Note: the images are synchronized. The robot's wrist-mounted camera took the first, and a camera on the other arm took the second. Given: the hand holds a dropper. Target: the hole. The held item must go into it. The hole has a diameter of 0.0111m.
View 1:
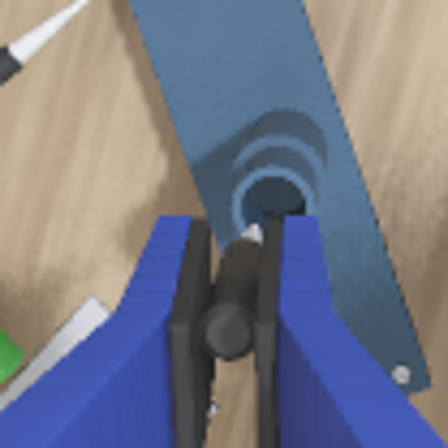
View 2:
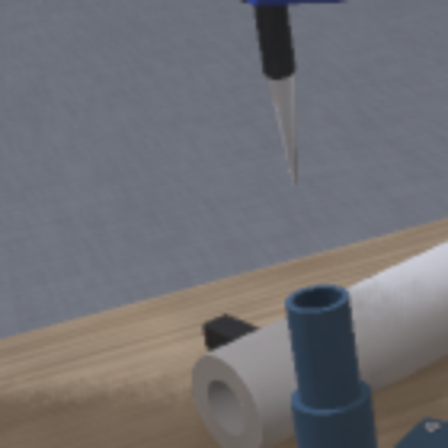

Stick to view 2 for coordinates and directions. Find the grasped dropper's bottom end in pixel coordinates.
x=295, y=184
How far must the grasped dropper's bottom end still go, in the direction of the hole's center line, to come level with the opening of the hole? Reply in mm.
27.4 mm
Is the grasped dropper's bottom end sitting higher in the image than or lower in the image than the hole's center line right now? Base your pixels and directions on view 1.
higher
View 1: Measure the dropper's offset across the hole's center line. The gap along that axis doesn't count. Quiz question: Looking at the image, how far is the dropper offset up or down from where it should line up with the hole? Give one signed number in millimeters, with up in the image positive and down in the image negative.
+2.5 mm
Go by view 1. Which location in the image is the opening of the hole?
x=273, y=208
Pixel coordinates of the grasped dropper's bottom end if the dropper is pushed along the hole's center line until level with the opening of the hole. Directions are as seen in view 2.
x=313, y=304
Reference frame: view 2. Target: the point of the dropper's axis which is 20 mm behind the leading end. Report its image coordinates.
x=282, y=89
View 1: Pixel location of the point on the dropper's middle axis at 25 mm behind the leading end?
x=245, y=264
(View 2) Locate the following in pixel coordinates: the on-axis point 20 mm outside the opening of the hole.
x=304, y=212
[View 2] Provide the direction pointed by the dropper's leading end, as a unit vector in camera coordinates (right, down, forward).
[0.10, 0.87, 0.48]
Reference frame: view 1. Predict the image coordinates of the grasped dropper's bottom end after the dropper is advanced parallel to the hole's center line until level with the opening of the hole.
x=262, y=193
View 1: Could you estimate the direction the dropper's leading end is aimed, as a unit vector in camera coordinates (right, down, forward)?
[0.00, -0.22, 0.97]
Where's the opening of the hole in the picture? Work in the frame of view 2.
x=317, y=298
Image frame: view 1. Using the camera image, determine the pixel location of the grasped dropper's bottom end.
x=254, y=226
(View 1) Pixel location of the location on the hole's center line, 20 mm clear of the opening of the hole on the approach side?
x=268, y=232
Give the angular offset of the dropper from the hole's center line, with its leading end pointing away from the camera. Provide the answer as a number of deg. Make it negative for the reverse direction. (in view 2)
0
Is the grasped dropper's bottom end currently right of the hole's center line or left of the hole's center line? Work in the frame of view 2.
left
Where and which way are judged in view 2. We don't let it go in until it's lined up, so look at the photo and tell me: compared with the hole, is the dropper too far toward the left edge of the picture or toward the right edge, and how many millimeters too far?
Toward the left edge, 1.1 mm
